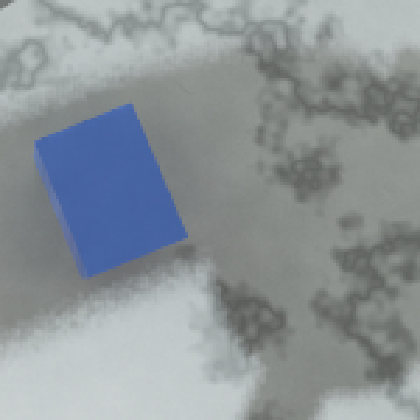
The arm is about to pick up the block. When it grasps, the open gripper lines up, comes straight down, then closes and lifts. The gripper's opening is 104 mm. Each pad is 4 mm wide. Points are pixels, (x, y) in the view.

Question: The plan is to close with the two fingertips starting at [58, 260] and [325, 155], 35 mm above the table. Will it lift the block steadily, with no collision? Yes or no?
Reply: No
